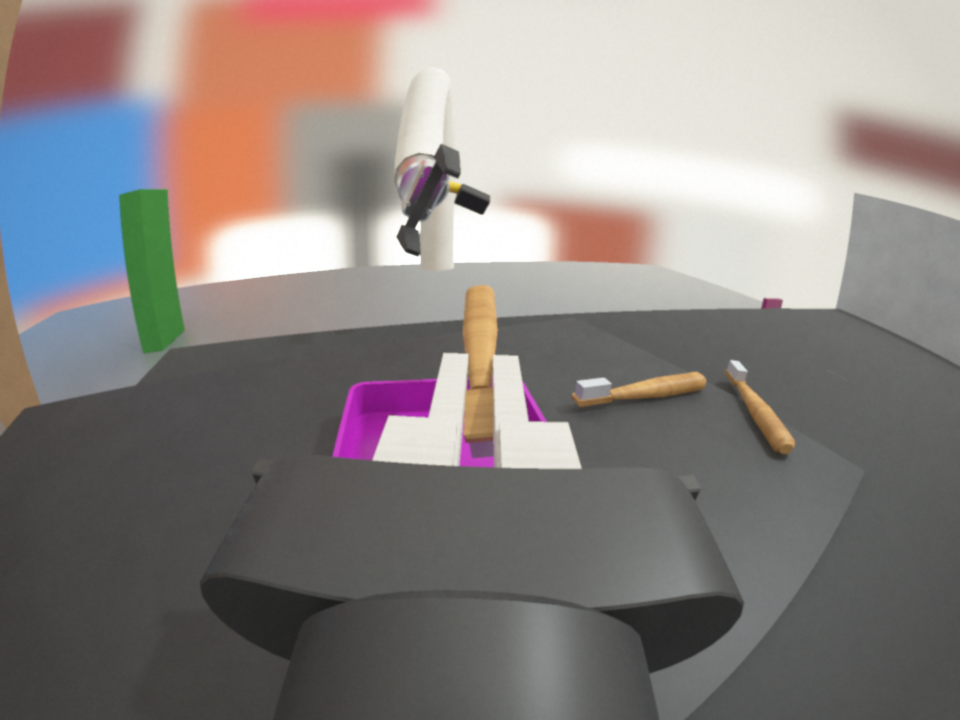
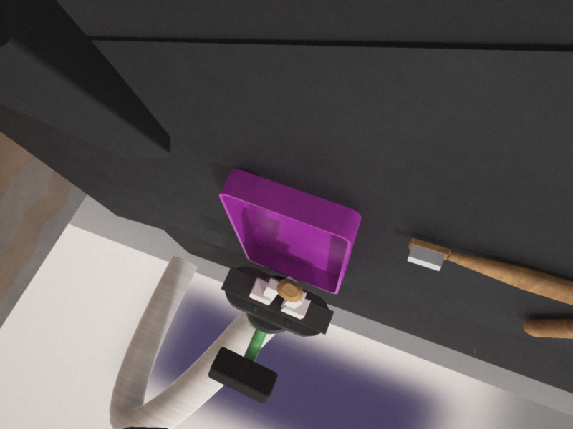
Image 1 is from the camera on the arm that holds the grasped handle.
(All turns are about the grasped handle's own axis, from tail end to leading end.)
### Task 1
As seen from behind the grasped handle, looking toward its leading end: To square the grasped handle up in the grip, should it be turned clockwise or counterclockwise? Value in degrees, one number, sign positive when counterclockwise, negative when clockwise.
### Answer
-9
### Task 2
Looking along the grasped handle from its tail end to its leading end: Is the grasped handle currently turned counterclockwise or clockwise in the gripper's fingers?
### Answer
Counterclockwise
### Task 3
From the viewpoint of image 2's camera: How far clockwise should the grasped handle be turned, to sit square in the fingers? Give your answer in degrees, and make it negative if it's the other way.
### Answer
-9
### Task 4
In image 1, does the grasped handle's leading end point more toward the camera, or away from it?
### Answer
Away
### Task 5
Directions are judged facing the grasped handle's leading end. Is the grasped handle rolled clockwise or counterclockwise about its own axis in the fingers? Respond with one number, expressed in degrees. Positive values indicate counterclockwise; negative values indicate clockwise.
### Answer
-9
